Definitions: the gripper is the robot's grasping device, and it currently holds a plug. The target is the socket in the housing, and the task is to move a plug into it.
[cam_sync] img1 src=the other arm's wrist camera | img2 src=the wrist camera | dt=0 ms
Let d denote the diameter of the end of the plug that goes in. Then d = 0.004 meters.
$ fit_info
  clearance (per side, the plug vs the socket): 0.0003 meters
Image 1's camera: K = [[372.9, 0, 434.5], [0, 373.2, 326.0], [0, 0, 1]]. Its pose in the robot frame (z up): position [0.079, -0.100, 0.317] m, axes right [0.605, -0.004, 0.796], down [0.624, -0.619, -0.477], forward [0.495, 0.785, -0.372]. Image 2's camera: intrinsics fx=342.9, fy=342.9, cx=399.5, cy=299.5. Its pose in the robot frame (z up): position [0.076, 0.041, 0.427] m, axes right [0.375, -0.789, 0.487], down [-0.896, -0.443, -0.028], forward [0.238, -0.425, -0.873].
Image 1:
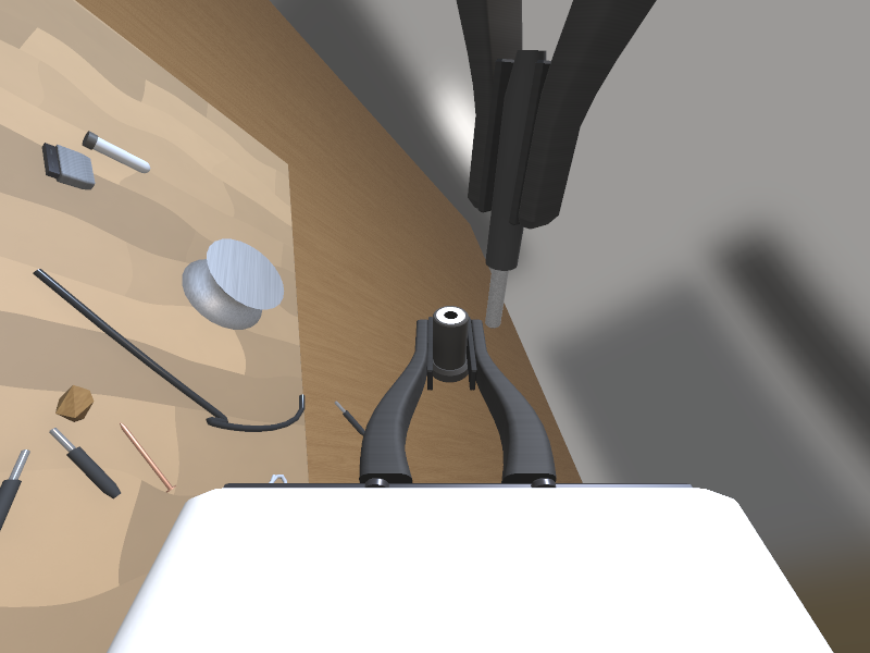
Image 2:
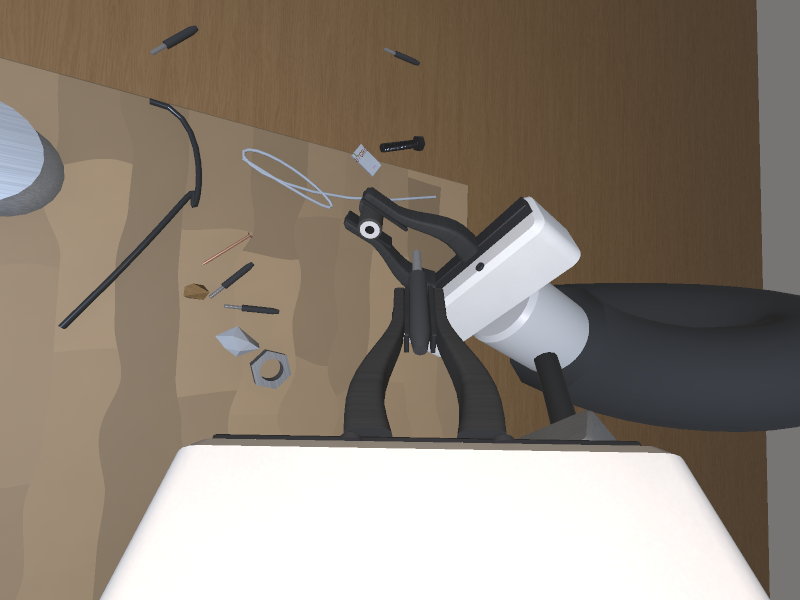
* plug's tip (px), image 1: [492, 325]
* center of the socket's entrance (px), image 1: [450, 315]
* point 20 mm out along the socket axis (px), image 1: [452, 259]
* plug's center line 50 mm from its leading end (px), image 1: [523, 105]
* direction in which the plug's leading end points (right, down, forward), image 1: [-0.02, 0.80, 0.59]
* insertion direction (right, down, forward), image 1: [0.00, 0.80, 0.60]
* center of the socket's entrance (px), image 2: [369, 229]
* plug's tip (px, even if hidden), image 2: [416, 252]
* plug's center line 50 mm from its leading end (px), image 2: [419, 332]
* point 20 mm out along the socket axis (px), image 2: [365, 254]
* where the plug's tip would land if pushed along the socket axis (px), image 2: [416, 238]
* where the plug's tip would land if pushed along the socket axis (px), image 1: [488, 357]

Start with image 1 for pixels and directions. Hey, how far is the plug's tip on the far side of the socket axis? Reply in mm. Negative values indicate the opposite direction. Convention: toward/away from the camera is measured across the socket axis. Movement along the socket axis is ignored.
-19

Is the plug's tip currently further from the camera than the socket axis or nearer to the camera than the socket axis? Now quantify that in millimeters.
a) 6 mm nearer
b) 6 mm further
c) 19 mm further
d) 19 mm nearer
d

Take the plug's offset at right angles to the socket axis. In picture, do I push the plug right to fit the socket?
No

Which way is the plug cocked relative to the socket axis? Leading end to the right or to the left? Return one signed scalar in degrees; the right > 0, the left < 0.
-1

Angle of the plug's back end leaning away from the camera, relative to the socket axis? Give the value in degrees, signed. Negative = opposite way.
1

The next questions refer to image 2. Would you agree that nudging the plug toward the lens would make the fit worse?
No

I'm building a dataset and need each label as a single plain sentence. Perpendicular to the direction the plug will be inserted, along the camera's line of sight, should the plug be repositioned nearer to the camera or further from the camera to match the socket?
It should be repositioned nearer to the camera.
